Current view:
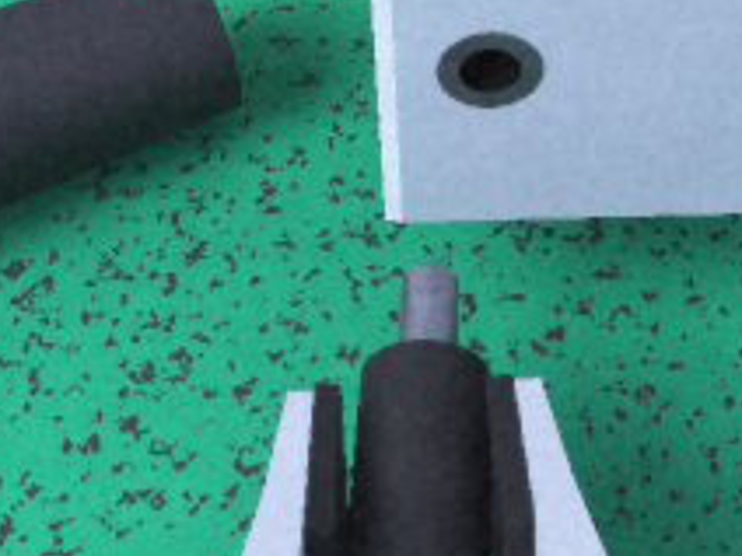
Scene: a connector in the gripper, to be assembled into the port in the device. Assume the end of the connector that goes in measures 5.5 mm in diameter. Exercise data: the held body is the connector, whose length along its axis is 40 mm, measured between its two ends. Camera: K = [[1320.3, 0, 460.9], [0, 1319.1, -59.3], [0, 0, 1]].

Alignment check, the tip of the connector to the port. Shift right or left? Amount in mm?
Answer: right, 6.2 mm
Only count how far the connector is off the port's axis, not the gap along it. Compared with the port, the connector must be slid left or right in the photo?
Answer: Right
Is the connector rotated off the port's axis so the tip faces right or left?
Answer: right
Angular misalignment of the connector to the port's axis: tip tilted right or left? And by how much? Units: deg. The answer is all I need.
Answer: right, 3 deg
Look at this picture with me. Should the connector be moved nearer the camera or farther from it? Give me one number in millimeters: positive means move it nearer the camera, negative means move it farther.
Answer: +20.2 mm
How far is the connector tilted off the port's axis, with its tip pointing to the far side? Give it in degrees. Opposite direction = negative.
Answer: 1
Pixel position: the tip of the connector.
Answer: (430, 275)
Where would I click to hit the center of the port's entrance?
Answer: (490, 70)
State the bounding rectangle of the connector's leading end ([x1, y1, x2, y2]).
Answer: [411, 263, 450, 287]
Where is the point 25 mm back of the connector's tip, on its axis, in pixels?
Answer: (419, 530)
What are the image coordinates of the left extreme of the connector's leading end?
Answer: (410, 275)
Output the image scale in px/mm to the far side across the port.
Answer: 7.7
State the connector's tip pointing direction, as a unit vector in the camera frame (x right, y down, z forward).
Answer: [0.02, -0.64, 0.77]
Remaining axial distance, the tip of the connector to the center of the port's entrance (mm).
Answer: 7.4 mm
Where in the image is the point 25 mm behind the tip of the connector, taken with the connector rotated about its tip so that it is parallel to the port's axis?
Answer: (434, 533)
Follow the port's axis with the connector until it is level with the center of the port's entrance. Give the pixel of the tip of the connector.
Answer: (429, 213)
